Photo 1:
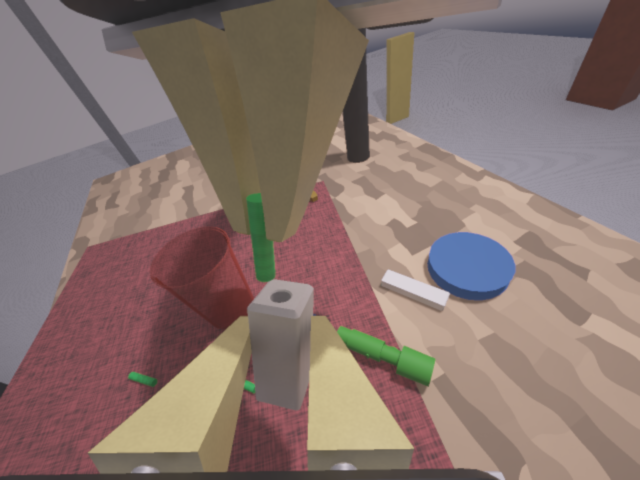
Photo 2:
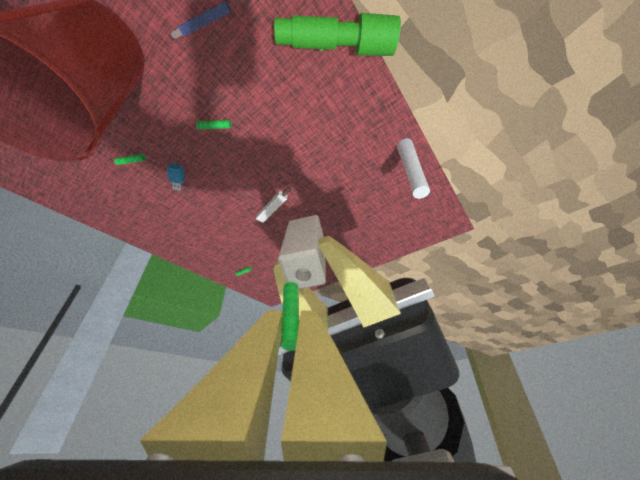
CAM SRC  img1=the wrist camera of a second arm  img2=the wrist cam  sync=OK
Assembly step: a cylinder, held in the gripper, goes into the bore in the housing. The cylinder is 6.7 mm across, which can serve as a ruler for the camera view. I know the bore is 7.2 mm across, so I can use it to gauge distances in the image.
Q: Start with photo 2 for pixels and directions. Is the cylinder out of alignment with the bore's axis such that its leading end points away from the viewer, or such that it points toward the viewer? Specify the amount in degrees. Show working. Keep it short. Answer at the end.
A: If it were straight, the cylinder would be seen about 37° from end-on
It's seen about 45° from end-on
Its rear end leans 45 - 37 = 8° away from the viewer, so its leading end points toward the viewer
So: toward, 8°

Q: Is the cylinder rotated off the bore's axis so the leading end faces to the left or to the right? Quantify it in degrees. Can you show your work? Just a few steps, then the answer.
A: Leading end at (290, 287)
20 mm back along its center line: (290, 324)
If it were straight, that would be at (285, 319)
The difference has a component of 6.1 px to the right
At about 2.65 px/mm, that's 6.1 / 2.65 = 2.3 mm
Its rear end leans asin(2.3 / 20) = 7° that way, so its leading end points to the left
So: left, 7°

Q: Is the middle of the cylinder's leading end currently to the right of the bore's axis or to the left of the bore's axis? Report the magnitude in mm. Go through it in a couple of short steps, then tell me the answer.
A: Leading end at (290, 287), bore at (303, 275)
Gap along the axis ≈ 7.2 mm
Pushed straight in, it lands at (292, 277)
Its miss has a component of 10.1 px to the left
Scale that way ≈ 2.15 px/mm
Offset = 10.1 / 2.15 = 4.7 mm
So: left, 4.7 mm

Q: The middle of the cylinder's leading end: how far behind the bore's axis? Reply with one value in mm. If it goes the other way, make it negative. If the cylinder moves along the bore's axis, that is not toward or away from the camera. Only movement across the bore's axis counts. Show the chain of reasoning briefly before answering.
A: Photo 2: leading end at (290, 287), bore at (303, 275)
Photo 1: leading end at (265, 275), bore at (280, 295)
Let g be the gap along the axis, d the offset away from photo 2's camera, and s the offset to the right in photo 2
s ≈ -4.7 mm
In photo 2 it looks 5.5 mm out along the axis: 0.56 g + 0.83 d + 0.03 s = 5.5
In photo 1 it looks 7.1 mm out along the axis: 0.83 g - 0.39 d - 0.39 s = 7.1
Solving: g = 7.2 mm, d = 1.9 mm
So: 1.9
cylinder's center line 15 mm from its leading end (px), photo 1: (262, 238)
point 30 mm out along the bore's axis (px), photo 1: (277, 212)
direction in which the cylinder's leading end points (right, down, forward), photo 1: [-0.03, 0.84, 0.54]
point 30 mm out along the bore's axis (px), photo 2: (297, 322)
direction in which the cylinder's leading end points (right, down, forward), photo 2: [-0.08, -0.57, 0.82]
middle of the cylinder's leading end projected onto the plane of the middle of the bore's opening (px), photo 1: (266, 293)

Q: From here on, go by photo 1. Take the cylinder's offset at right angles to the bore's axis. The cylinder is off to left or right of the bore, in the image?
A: Left

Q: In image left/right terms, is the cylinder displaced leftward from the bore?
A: Yes
